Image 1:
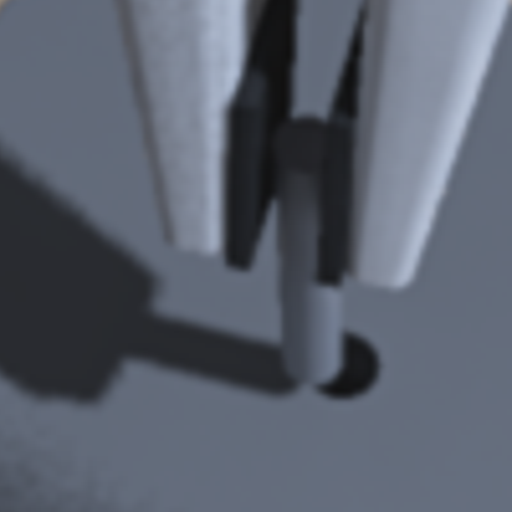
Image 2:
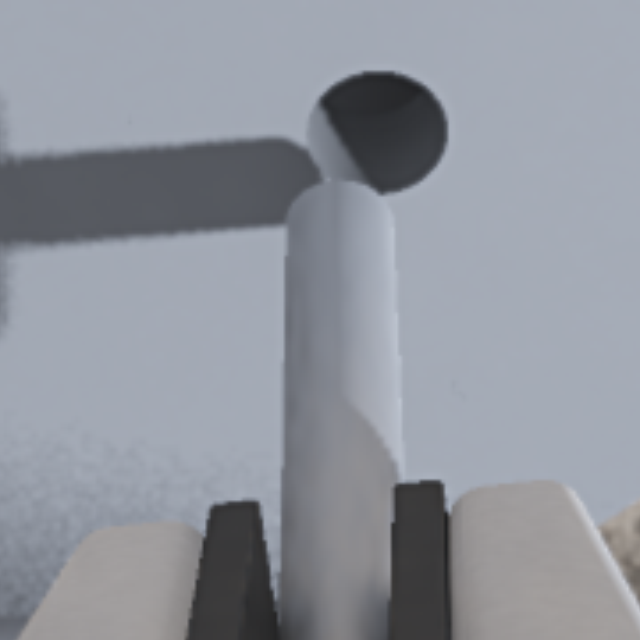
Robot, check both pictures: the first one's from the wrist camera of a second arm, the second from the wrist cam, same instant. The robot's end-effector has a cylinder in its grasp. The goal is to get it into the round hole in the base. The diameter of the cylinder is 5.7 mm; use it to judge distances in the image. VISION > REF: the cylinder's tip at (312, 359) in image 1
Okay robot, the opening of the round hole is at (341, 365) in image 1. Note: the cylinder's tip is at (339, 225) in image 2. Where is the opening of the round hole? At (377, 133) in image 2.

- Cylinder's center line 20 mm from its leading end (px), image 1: (309, 262)
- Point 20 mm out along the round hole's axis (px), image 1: (351, 265)
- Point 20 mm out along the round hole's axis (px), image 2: (401, 334)
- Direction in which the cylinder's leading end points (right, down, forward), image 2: [-0.10, -0.58, 0.81]
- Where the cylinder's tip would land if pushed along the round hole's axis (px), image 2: (335, 180)
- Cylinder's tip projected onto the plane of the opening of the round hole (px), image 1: (310, 381)
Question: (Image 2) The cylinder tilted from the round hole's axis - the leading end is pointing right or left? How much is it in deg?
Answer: 2.4° right
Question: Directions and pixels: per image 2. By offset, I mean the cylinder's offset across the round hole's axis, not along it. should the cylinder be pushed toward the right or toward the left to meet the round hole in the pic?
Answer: toward the right
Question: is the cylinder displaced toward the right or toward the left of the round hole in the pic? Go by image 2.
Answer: toward the left
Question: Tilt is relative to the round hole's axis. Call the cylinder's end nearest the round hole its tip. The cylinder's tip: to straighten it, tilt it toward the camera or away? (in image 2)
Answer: Away, by 2.2°.
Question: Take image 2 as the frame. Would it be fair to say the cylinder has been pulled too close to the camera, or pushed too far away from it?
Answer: pushed
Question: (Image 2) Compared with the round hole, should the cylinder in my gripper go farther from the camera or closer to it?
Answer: It should go closer to the camera.
